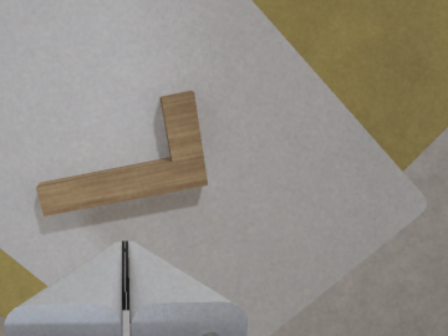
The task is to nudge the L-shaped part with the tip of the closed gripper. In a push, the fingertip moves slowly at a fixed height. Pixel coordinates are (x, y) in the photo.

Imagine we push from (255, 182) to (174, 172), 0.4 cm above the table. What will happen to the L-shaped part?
It slides along with almost no turn.
